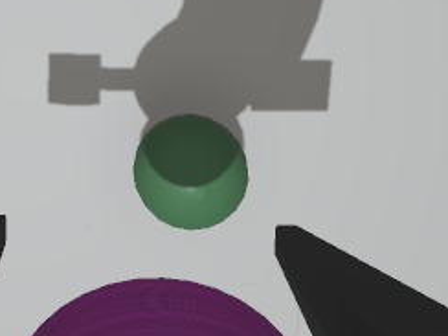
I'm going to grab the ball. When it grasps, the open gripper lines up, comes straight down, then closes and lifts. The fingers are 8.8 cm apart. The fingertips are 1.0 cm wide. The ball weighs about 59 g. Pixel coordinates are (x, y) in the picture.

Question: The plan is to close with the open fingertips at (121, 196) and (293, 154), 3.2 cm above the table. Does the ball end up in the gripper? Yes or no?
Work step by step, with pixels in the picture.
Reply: Way in: clear.
The fingers overlap it by 2.5 cm from their tips.
Width at the pads: 5.6 cm
Once gripped, the pads press on it about 10° from head-on.
Weight: about 59 g
Center of mass: (189, 170), 0.3 cm horizontally from the middle of where it's gripped
The pads can hold that.
Answer: Yes
